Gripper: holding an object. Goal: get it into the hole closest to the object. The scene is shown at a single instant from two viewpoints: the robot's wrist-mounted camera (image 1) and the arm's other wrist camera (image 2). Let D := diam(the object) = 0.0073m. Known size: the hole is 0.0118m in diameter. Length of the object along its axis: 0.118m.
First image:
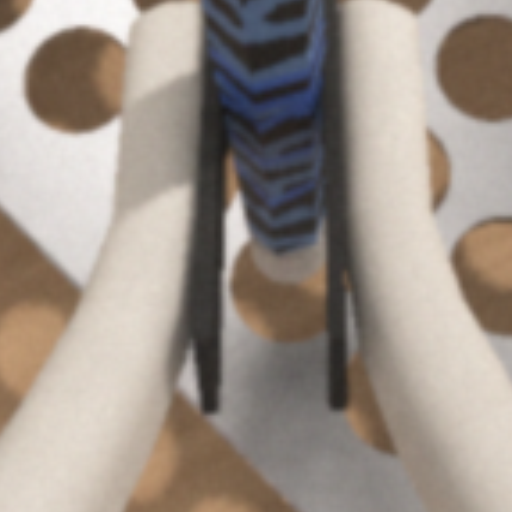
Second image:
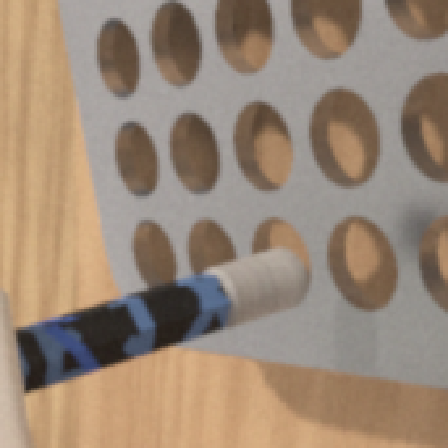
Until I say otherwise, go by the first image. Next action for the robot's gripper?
It's lined up and straight, so guide it straight in.
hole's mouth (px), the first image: (289, 281)
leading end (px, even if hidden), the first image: (290, 246)
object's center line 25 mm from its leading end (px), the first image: (282, 174)
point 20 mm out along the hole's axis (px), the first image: (283, 232)
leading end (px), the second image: (292, 275)
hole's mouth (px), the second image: (361, 264)
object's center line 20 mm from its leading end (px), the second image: (151, 320)
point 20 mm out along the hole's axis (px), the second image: (226, 307)
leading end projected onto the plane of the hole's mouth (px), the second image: (356, 255)
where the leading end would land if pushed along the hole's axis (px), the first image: (292, 269)
